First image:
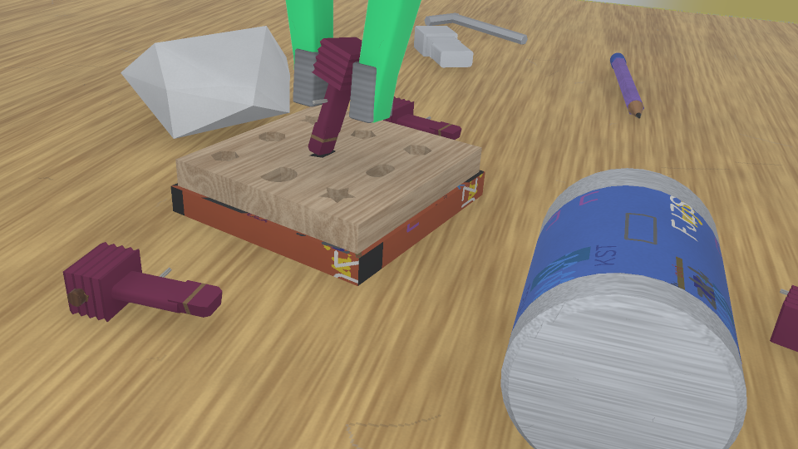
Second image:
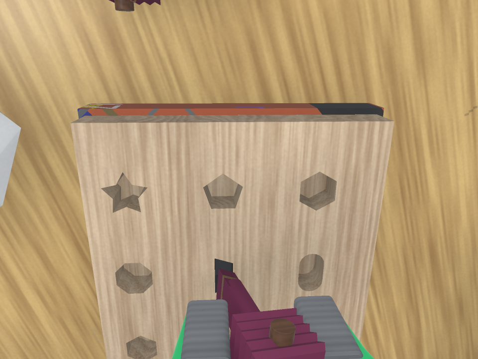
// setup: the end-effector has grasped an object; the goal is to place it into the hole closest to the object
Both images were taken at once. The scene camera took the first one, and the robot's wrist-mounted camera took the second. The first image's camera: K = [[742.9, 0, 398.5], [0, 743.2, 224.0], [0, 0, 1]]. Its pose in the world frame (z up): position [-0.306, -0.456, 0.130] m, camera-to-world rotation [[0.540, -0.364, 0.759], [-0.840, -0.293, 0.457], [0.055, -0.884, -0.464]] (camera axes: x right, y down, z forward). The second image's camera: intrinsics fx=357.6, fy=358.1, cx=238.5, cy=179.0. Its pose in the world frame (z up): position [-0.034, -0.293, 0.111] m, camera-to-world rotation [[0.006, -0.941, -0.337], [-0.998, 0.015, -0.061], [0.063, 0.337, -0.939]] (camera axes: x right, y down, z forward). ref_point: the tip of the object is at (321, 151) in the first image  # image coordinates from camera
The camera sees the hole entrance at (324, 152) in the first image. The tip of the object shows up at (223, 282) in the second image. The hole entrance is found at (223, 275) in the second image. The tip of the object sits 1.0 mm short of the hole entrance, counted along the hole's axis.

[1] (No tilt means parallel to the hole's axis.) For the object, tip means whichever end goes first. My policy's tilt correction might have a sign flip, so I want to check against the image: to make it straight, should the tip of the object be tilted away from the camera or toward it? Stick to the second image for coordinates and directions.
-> The tip should be tilted toward the camera.
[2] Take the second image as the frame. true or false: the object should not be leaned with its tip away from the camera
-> true
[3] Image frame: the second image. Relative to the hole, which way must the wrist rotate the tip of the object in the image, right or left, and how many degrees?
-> Right, 14 degrees
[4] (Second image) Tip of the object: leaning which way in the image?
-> Left
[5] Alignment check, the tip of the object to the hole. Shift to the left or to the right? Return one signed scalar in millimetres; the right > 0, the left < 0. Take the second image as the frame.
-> 0
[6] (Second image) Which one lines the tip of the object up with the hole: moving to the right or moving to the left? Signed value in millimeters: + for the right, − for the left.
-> 0
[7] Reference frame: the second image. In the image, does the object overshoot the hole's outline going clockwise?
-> Yes.
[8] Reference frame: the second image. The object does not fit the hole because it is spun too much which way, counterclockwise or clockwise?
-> clockwise
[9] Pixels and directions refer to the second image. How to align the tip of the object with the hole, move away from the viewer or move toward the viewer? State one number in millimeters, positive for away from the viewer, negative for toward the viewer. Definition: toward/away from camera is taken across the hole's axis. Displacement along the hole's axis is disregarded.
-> -2
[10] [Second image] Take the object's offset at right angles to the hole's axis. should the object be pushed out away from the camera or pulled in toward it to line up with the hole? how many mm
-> pulled in toward the camera, 2 mm
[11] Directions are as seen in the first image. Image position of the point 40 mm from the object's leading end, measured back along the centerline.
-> (351, 53)
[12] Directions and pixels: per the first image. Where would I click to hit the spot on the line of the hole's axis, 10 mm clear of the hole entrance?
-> (324, 128)
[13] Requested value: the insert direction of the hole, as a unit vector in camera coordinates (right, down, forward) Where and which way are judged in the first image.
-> [-0.06, 0.88, 0.46]
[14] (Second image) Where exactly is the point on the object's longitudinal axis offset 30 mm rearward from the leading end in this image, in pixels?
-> (260, 350)
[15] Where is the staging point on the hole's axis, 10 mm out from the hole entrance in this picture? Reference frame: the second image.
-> (224, 297)
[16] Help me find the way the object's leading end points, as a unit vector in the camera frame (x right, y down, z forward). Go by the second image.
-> [-0.30, -0.22, 0.93]
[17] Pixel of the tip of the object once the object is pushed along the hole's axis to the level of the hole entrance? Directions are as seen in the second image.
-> (223, 280)
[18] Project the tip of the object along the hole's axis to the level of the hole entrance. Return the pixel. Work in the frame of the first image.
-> (321, 154)
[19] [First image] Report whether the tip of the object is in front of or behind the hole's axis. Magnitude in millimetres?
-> in front, 1 mm
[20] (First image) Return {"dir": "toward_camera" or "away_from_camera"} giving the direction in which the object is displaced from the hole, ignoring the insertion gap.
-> {"dir": "toward_camera"}
